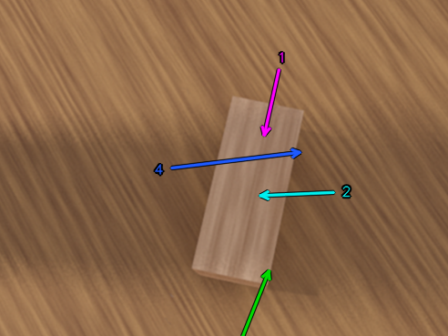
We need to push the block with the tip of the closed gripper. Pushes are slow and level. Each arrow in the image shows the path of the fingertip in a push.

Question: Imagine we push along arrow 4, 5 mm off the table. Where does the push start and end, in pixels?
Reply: From (171, 167) to (299, 152)

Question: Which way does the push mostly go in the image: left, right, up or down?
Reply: right

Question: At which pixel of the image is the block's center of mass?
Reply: (249, 196)

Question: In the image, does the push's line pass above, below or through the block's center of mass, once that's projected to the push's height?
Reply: Above it

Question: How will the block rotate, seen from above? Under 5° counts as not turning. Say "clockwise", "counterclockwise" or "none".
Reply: clockwise
